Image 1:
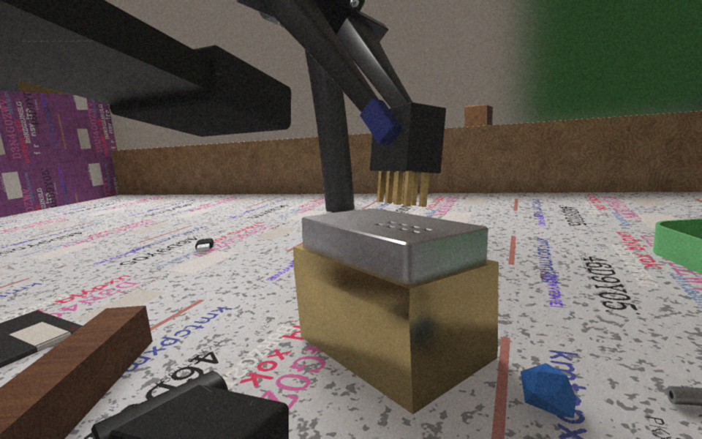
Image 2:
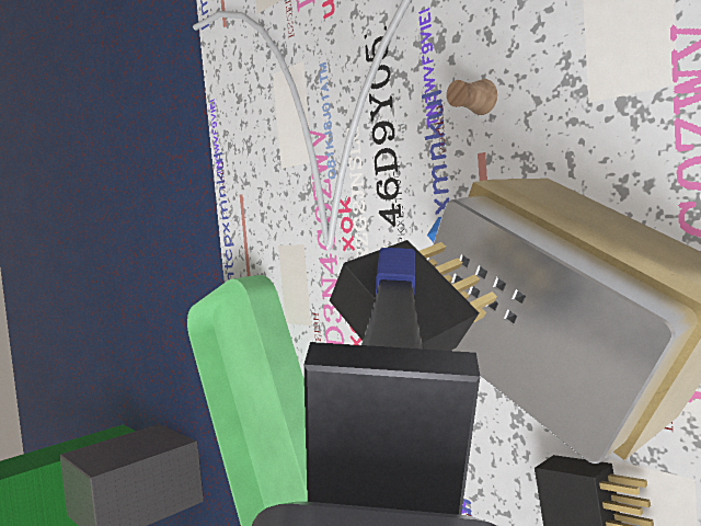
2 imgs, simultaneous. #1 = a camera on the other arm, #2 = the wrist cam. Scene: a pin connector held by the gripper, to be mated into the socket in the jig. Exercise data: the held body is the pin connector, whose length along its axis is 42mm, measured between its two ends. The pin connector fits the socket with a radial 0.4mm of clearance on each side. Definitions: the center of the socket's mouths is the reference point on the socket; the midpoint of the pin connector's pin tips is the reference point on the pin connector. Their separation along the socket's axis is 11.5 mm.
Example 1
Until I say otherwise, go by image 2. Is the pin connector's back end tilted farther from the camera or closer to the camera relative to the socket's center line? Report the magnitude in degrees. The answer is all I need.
Farther, 3.9°

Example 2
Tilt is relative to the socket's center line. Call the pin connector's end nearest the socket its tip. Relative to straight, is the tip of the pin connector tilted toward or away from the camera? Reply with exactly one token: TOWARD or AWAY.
TOWARD

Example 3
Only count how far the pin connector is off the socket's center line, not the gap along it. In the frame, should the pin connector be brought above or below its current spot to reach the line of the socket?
Below

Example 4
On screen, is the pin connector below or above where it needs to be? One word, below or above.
above

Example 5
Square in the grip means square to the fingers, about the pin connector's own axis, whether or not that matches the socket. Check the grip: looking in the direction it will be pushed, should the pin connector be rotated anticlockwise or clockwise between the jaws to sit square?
It should be rotated anticlockwise between the jaws.

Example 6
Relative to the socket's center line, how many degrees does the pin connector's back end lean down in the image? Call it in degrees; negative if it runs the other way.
5.2

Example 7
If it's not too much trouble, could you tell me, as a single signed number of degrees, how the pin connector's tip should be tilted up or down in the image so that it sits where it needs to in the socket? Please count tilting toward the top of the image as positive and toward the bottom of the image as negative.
-5.2°

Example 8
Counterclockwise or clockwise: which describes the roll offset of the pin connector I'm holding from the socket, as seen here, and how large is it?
Clockwise, 13.7°.

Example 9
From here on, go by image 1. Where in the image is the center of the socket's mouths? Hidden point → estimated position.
[401, 226]

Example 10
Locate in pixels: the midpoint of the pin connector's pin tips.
[400, 204]

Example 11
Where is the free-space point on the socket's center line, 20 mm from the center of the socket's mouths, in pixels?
[402, 184]

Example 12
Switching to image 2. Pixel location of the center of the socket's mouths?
[486, 288]

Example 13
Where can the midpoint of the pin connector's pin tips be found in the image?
[462, 279]

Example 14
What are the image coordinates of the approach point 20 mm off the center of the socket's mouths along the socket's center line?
[449, 301]

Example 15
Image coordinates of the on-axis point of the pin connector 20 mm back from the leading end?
[420, 298]

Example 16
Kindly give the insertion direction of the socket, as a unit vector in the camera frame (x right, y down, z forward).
[0.75, -0.17, 0.64]

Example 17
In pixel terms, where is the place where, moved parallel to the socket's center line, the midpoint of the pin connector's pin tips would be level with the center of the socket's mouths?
[483, 272]

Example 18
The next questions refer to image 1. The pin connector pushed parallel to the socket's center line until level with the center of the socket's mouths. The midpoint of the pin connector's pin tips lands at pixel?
[400, 229]

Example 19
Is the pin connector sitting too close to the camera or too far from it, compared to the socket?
Too close

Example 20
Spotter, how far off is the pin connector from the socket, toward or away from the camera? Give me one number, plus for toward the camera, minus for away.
+5.6 mm
